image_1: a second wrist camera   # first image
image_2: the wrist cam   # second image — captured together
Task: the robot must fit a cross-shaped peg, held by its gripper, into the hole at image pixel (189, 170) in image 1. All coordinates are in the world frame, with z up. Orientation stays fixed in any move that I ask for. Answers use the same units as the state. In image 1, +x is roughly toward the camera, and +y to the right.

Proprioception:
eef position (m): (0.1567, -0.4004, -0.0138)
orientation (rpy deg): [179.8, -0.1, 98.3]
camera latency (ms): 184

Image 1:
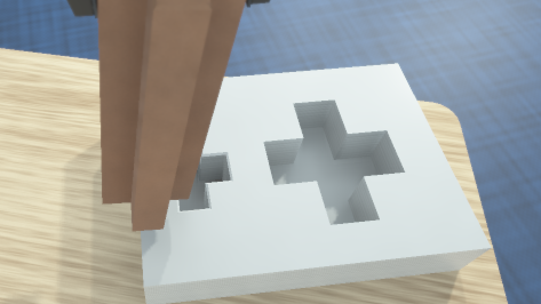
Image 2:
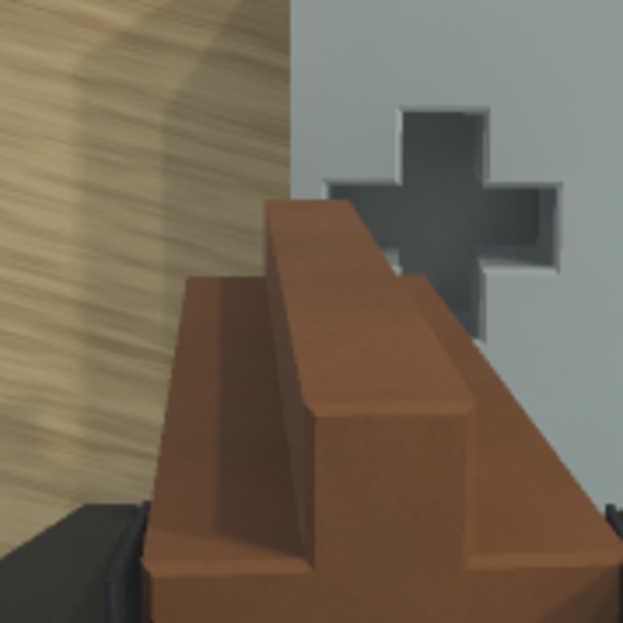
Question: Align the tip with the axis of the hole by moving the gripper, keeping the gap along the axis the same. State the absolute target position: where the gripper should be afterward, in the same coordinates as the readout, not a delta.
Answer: (0.1407, -0.3800, -0.0138)
